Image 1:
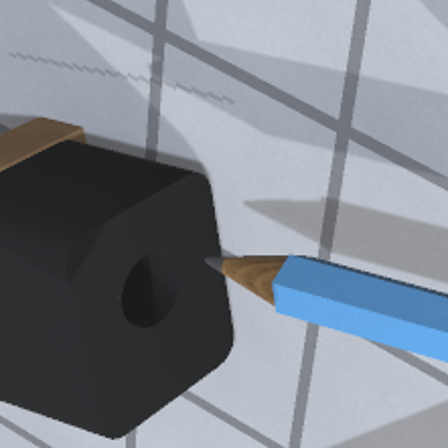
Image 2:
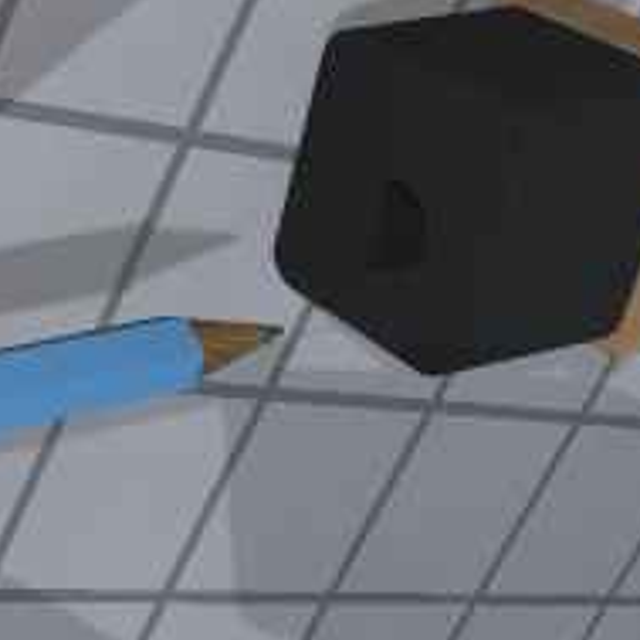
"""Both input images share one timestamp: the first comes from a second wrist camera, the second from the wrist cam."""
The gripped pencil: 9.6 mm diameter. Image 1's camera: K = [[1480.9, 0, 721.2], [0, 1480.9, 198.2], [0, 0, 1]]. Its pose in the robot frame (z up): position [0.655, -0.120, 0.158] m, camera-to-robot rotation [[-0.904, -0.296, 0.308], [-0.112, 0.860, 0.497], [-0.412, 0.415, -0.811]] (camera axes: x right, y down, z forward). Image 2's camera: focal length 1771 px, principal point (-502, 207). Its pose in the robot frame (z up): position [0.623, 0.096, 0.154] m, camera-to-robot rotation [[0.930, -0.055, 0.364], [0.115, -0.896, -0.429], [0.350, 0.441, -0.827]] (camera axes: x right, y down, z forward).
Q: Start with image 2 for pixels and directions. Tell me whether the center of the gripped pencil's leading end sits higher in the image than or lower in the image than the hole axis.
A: Lower
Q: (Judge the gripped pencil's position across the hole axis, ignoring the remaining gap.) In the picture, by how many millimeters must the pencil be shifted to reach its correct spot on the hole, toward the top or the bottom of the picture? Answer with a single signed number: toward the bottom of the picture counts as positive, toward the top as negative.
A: -9.8 mm
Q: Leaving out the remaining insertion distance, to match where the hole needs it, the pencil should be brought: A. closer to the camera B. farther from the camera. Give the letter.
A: A
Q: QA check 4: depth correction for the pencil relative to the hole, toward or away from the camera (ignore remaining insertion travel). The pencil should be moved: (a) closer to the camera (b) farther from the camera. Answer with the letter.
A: a
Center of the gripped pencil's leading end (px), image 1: (207, 259)
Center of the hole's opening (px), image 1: (151, 290)
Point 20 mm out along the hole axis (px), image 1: (255, 320)
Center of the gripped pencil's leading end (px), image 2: (281, 329)
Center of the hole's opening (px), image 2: (384, 224)
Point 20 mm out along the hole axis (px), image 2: (251, 250)
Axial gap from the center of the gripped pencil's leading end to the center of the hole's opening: 14.9 mm
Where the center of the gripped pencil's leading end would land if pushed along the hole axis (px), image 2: (378, 309)
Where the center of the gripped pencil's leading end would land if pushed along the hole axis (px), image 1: (128, 237)
